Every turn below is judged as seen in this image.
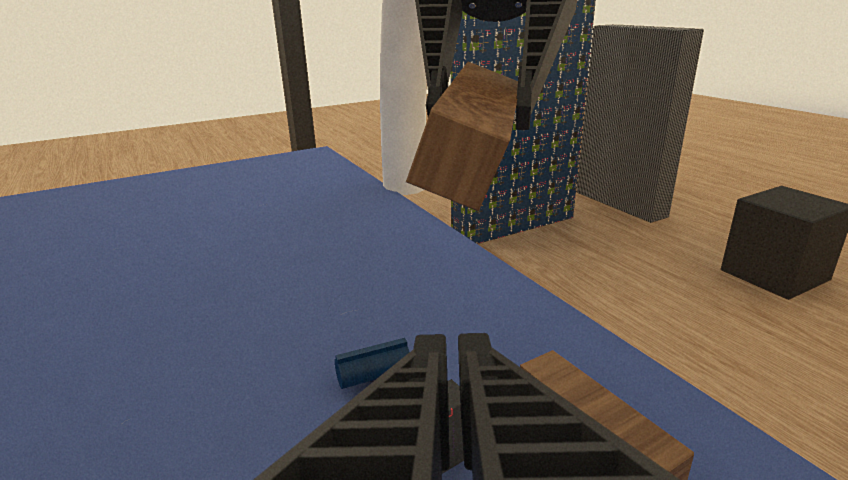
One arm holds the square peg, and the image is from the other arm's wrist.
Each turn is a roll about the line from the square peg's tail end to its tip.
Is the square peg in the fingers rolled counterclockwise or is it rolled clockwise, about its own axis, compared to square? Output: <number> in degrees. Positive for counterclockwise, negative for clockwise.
-21
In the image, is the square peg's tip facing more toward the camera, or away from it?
toward
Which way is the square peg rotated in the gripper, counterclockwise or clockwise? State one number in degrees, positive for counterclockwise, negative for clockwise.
-21
